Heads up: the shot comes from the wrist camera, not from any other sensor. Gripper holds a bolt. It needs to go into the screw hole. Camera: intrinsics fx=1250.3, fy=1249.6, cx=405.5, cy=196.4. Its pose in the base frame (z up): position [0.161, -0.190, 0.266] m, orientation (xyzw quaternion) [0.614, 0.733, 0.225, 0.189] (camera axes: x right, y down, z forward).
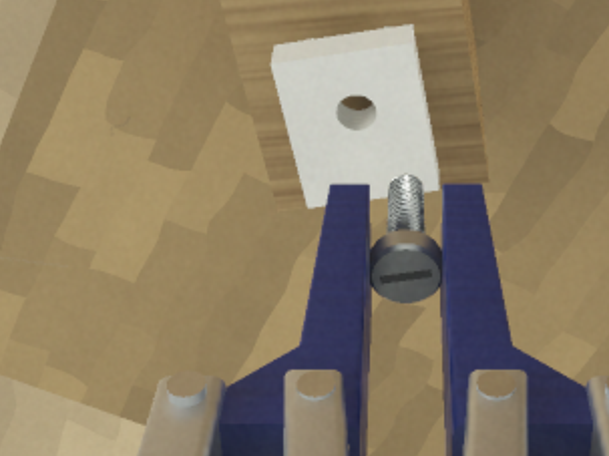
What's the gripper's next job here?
Move the bolt 8.9 mm left and 1.2 mm towards the camera. Then push it straight in.
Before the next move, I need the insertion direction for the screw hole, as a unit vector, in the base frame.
[0.00, 0.00, -1.00]
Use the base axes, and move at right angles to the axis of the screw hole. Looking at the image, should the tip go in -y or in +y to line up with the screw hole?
-y
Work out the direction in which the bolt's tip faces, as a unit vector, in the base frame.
[0.00, 0.00, -1.00]
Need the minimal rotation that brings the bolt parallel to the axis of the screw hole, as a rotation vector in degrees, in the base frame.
[0, 0, 0]
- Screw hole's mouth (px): (356, 112)
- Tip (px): (406, 188)
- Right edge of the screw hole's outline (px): (376, 113)
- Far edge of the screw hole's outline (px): (356, 130)
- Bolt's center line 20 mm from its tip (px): (406, 261)
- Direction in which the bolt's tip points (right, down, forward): [0.00, -0.56, 0.83]
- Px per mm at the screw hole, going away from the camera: 4.8
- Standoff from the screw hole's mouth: 22.0 mm
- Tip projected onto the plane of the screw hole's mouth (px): (406, 120)
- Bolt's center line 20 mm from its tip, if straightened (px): (406, 261)
